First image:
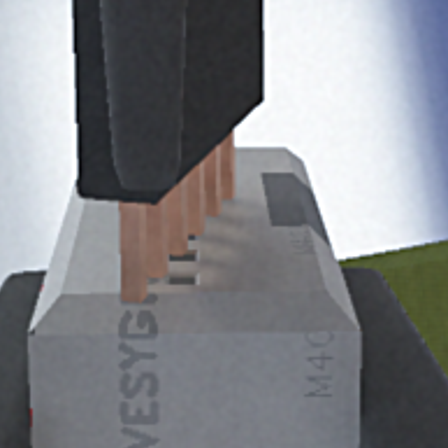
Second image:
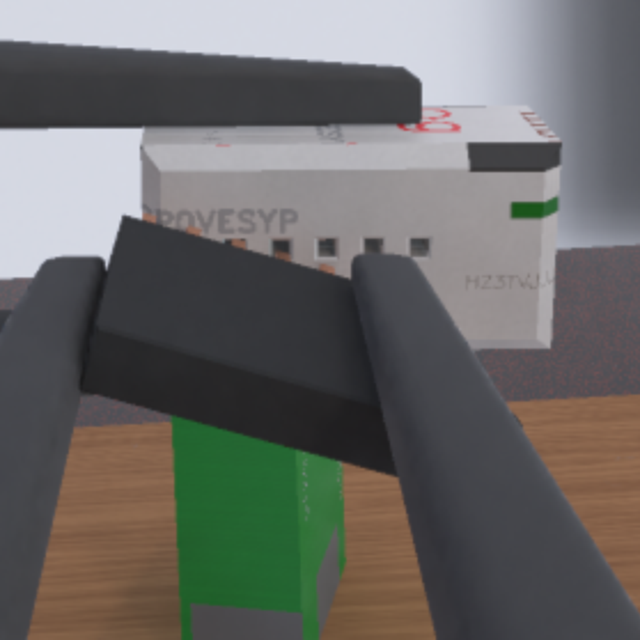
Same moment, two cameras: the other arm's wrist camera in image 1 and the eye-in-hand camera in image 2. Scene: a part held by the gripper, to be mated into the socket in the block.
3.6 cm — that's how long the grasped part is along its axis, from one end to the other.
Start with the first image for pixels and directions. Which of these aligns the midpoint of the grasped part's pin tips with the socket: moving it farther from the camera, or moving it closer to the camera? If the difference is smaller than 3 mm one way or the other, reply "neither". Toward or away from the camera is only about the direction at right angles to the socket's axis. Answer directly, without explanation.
farther
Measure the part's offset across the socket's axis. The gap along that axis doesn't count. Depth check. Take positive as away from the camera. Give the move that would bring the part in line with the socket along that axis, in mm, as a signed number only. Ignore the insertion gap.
+4.9
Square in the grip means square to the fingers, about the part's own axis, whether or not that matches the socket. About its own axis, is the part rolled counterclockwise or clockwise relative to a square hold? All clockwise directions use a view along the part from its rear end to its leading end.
clockwise
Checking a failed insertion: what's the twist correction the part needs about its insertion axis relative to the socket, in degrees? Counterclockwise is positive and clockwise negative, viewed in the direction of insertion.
17.1°
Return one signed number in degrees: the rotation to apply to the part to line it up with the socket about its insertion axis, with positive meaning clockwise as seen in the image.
-17.1
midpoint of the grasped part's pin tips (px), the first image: (185, 241)
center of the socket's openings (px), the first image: (183, 225)
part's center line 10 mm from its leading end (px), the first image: (183, 124)
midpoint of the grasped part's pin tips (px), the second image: (259, 252)
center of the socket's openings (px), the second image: (304, 249)
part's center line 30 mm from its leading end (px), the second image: (268, 378)
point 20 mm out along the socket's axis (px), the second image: (317, 326)
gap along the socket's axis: 0.02 cm
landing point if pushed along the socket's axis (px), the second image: (259, 251)
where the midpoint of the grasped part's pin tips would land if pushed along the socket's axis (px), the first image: (185, 244)
